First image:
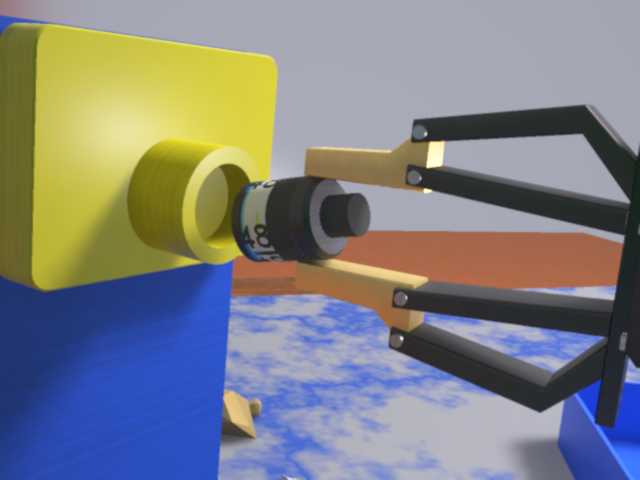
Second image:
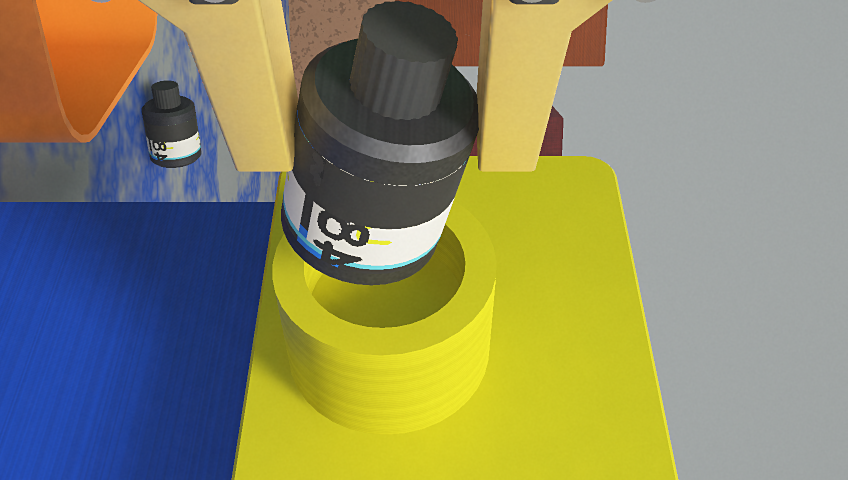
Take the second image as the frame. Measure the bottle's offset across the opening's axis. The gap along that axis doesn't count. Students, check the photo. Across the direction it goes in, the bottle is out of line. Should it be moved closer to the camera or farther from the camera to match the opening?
Farther

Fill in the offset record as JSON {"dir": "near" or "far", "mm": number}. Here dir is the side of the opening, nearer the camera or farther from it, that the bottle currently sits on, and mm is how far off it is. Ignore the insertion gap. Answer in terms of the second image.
{"dir": "near", "mm": 1.9}

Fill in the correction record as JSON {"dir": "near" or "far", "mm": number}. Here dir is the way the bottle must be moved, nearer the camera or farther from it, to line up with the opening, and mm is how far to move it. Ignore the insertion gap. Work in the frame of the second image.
{"dir": "far", "mm": 1.9}

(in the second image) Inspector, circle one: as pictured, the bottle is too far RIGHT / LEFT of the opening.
Left

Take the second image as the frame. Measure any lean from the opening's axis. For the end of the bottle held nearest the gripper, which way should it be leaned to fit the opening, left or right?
left

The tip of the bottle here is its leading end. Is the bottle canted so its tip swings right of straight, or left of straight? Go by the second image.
Left

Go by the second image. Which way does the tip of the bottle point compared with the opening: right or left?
Left

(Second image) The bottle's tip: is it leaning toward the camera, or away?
away

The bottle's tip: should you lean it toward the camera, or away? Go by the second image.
toward

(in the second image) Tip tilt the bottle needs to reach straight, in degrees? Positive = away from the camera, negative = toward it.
-2°
